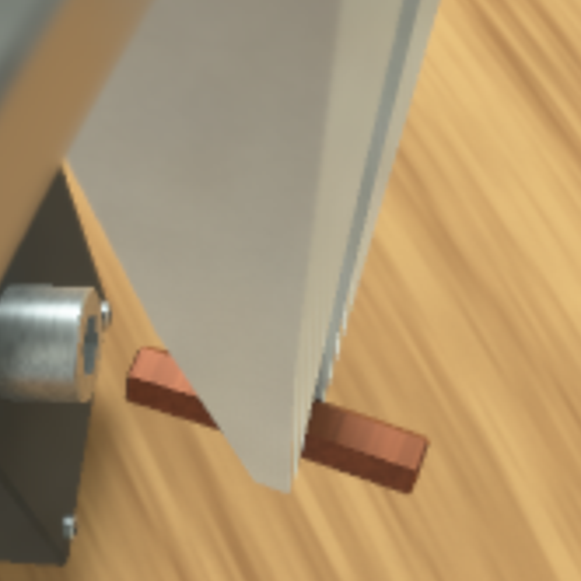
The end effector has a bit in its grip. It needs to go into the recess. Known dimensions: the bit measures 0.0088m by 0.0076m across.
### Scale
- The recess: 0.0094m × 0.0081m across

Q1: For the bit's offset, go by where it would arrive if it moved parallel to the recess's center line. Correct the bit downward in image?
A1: No
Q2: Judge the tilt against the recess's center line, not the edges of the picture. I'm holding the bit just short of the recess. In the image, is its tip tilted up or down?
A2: Up
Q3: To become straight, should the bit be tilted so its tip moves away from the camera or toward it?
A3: It should be tilted so its tip moves toward the camera.
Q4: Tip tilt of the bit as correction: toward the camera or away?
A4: As correction, the tip should be tilted 5.6° toward the camera.
